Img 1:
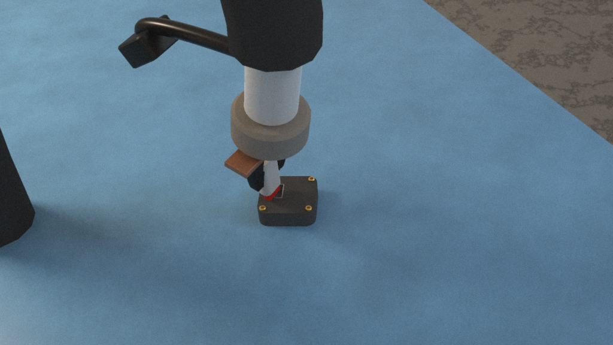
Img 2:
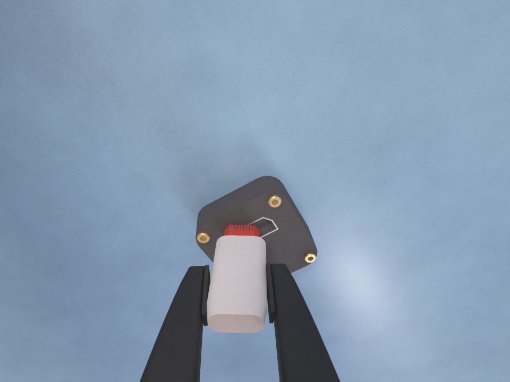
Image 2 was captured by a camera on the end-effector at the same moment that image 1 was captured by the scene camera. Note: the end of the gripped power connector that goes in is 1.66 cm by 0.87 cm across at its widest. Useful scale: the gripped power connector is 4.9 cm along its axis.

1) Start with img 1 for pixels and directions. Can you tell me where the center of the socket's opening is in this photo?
(277, 190)

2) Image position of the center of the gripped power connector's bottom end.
(271, 193)

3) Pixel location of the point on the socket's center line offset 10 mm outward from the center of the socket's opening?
(276, 183)

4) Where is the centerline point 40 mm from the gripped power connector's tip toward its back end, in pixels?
(266, 164)

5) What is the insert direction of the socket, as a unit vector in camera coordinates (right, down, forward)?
[0.07, 0.75, 0.66]

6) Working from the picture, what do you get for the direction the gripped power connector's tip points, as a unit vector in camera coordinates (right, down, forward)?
[0.07, 0.66, 0.75]

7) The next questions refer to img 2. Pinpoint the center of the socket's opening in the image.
(256, 230)

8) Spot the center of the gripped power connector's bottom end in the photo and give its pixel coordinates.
(242, 231)

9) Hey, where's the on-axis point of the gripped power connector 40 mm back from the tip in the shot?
(237, 303)

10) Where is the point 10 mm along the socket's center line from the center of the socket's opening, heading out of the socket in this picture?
(259, 243)

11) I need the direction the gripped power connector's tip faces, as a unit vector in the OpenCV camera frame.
[0.01, -0.58, 0.82]

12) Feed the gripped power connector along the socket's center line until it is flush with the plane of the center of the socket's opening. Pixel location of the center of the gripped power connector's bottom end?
(241, 228)

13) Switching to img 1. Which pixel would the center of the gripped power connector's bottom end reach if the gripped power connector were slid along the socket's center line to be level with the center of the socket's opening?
(271, 195)

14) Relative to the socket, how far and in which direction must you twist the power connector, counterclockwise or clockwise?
Twist it 30° counterclockwise.

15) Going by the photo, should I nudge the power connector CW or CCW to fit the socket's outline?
Nudge it 30° CCW.

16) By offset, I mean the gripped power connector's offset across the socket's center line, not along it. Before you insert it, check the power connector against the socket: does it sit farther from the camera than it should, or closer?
Closer

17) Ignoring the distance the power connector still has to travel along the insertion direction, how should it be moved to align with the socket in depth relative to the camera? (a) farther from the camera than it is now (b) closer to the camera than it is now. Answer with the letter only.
a

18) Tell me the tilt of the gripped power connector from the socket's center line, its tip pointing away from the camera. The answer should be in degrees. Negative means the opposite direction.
+7

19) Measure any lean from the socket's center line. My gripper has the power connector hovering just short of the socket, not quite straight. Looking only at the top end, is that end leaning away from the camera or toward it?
Toward the camera.

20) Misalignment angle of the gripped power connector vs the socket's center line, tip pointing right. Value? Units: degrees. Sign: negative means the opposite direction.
+1

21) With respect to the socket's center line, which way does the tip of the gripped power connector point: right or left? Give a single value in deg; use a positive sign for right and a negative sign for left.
+1

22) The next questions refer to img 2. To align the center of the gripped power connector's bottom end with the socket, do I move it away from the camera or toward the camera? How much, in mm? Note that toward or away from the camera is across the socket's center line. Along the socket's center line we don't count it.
away, 2.1 mm

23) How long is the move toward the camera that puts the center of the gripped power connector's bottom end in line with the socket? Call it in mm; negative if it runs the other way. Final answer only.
-2.1
